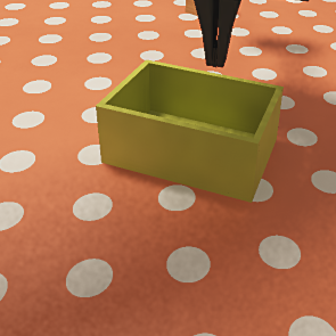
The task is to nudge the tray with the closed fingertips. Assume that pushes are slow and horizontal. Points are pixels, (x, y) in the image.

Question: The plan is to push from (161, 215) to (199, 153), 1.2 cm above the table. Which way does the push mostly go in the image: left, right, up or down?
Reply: up

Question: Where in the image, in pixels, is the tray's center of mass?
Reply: (193, 129)

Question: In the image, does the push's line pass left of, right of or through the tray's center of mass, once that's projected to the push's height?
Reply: Right of it

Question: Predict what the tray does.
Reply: It slides, and turns counterclockwise by about 10° (seen from above).
